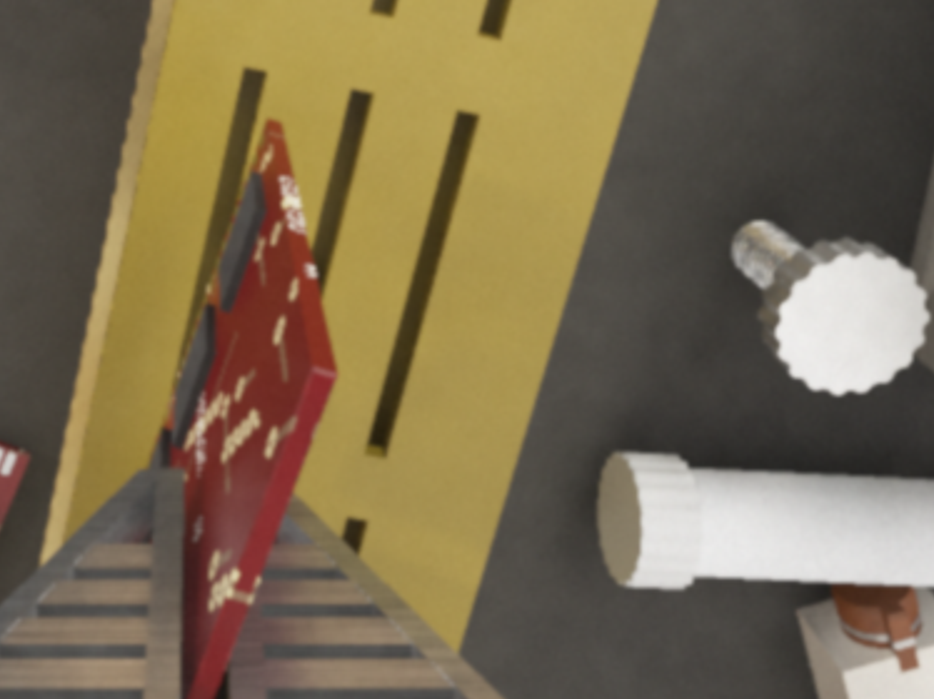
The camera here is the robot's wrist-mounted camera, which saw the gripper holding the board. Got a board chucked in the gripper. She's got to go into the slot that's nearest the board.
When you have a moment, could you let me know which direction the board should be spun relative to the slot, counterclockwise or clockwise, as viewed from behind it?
Counterclockwise
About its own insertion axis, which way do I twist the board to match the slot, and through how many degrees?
Counterclockwise, through 6 degrees.
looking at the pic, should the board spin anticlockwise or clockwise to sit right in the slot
anticlockwise
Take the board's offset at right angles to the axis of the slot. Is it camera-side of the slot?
No.
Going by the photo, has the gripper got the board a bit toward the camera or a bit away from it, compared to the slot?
A bit away from the camera, 1.1 mm.
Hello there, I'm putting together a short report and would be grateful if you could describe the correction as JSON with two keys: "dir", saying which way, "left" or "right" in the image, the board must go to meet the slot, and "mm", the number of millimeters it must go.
{"dir": "right", "mm": 0.9}
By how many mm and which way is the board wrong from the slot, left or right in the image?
0.9 mm left
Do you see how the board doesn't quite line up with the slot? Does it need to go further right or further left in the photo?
It needs to go further right.
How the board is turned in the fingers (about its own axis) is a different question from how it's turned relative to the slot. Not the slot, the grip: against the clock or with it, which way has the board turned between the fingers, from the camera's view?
with
